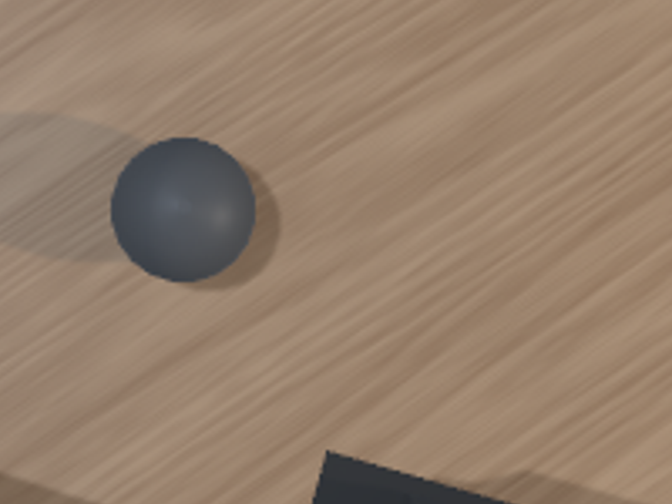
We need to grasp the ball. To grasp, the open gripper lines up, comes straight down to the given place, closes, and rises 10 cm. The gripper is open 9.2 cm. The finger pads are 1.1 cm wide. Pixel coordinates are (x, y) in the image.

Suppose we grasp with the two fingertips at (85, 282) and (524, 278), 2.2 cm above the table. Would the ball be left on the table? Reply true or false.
true
